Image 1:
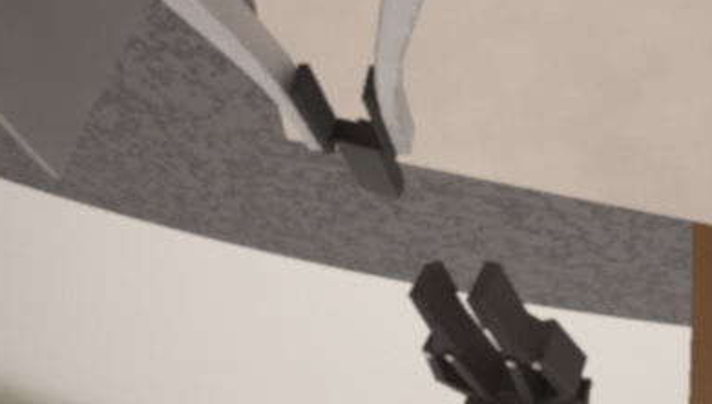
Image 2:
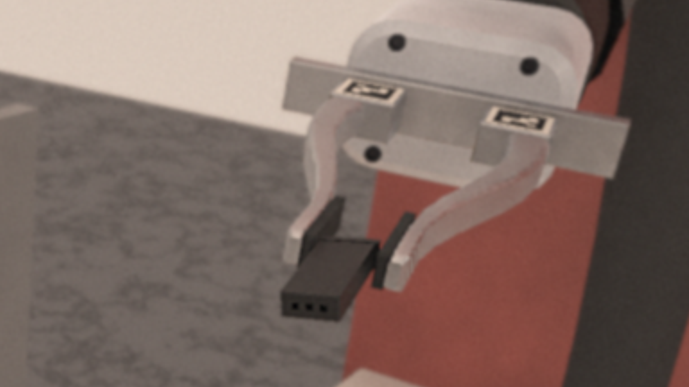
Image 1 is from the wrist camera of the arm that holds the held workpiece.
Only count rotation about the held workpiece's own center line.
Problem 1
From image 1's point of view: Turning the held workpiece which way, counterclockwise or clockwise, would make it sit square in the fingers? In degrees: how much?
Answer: counterclockwise, 11°

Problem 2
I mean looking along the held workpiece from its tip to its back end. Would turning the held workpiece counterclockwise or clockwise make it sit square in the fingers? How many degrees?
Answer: clockwise, 11°

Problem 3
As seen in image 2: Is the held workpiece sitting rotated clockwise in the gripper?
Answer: no

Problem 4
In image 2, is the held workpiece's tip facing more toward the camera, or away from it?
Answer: toward
